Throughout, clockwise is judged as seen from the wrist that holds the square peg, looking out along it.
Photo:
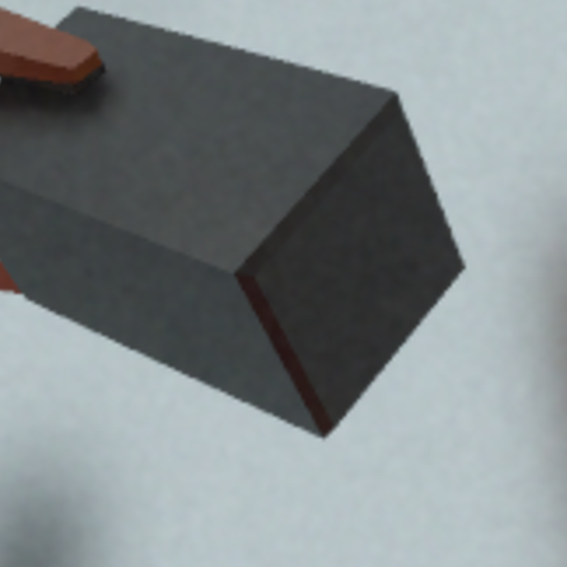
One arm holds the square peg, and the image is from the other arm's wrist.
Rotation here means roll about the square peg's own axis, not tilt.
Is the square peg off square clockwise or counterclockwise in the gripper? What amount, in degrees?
11° clockwise
